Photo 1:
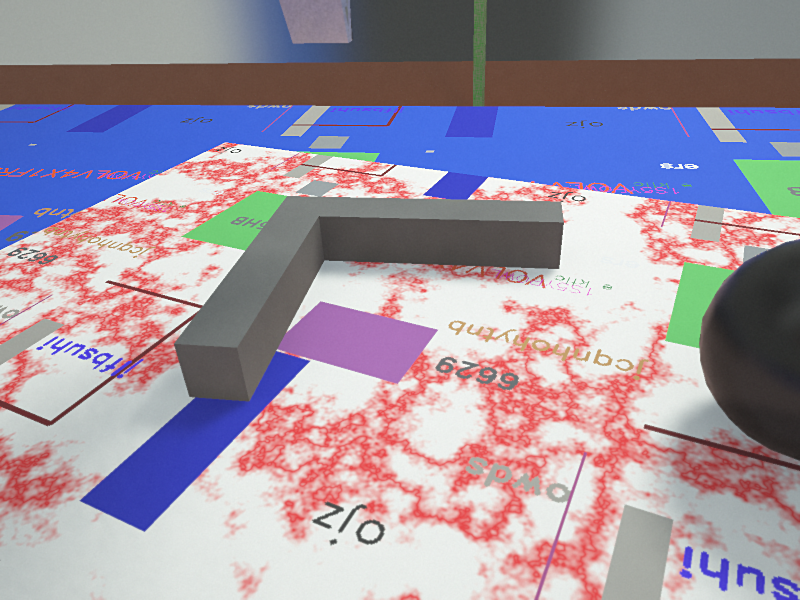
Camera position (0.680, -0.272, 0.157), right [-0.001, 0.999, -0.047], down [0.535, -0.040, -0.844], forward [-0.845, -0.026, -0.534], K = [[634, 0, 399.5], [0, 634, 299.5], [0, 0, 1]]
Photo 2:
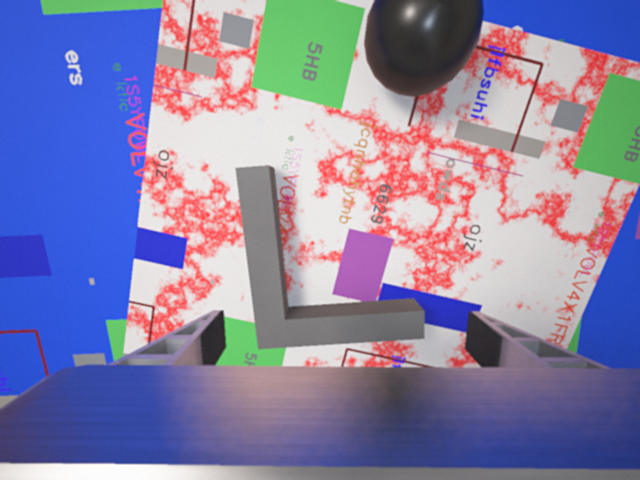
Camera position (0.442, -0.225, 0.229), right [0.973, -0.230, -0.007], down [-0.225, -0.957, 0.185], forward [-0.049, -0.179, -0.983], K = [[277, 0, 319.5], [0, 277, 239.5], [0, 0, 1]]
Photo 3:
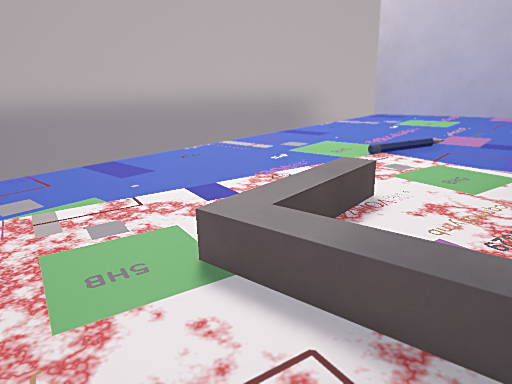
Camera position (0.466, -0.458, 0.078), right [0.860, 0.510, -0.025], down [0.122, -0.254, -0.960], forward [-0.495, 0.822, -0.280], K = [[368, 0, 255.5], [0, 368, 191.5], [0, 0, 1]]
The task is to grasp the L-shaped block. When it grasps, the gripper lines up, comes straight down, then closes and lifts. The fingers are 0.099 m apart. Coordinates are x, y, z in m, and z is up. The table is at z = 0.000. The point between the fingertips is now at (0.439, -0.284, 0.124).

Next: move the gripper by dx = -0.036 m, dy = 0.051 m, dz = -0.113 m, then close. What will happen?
It's held firmly, and lifts cleanly.

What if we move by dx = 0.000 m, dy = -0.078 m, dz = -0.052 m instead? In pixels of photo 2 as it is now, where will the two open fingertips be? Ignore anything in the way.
(287, 397) and (441, 398)

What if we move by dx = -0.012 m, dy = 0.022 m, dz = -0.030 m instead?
(210, 265) and (406, 266)
